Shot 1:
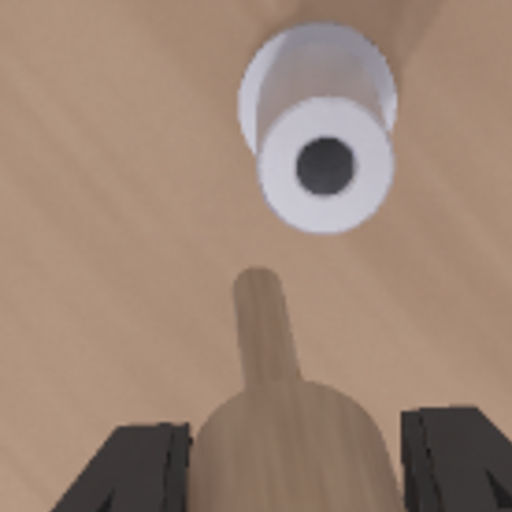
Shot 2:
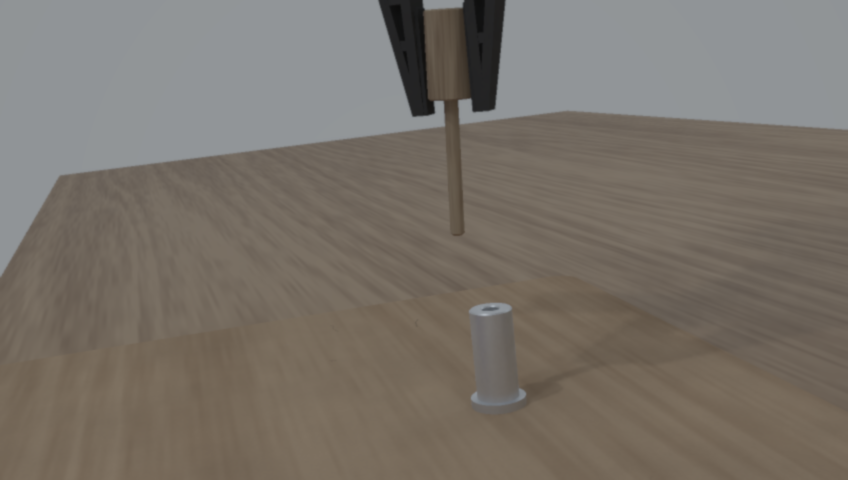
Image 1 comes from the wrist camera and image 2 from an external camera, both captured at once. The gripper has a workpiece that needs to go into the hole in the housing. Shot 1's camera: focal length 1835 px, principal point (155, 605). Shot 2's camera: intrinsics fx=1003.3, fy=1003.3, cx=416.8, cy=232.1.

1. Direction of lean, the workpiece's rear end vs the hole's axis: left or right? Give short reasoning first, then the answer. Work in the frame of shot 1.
Tip at (257, 289)
30 mm back along its center line: (277, 412)
If it were straight, that would be at (256, 413)
The difference has a component of 20.5 px right
At about 13.94 px/mm, that's 20.5 / 13.94 = 1.5 mm
Its rear end leans asin(1.5 / 30) = 3° that way, so its tip points left
=> right

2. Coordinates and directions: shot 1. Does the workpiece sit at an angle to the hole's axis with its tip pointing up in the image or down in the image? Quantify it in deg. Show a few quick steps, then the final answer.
Tip at (257, 289)
30 mm back along its center line: (277, 412)
If it were straight, that would be at (256, 413)
The difference has a component of 1.8 px up in the image
At about 13.19 px/mm, that's 1.8 / 13.19 = 0.1 mm
Its rear end leans asin(0.1 / 30) = 0° that way
=> 0 degrees

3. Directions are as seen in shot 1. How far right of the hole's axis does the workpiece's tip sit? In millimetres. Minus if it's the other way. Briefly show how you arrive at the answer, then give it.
Tip at (257, 289), hole at (325, 168)
Gap along the axis ≈ 24.5 mm
Pushed straight in, it lands at (257, 214)
Its miss has a component of 67.0 px left
Scale that way ≈ 10.26 px/mm
Offset = 67.0 / 10.26 = 6.5 mm
=> -6.5

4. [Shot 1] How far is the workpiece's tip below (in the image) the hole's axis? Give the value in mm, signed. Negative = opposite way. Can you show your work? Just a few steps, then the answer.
Tip at (257, 289), hole at (325, 168)
Gap along the axis ≈ 24.5 mm
Pushed straight in, it lands at (257, 214)
Its miss has a component of 47.6 px down in the image
Scale that way ≈ 10.25 px/mm
Offset = 47.6 / 10.25 = 4.6 mm
=> +4.6
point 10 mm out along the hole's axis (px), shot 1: (329, 194)
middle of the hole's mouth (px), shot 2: (490, 308)
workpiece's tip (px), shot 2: (457, 235)
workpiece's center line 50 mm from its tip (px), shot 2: (449, 70)
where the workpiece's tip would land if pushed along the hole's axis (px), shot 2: (465, 311)
